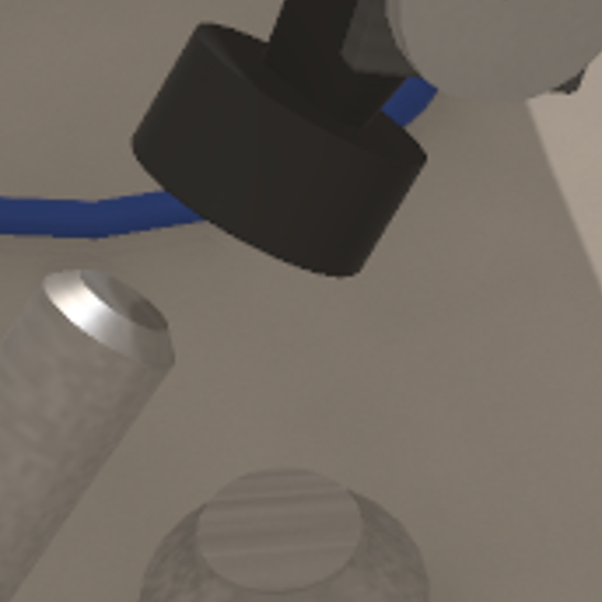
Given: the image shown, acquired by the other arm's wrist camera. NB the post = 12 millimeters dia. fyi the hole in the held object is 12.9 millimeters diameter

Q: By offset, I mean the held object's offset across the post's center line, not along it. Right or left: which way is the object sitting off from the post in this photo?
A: right
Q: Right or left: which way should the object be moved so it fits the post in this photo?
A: left
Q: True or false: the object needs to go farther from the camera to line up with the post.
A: False
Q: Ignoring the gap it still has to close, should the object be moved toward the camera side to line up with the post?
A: Yes
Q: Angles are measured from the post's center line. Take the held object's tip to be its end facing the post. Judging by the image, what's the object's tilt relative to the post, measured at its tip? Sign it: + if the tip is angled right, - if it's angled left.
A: 4°
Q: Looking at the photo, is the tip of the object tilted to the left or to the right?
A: To the right.
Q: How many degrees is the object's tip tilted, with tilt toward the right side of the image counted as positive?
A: 4°
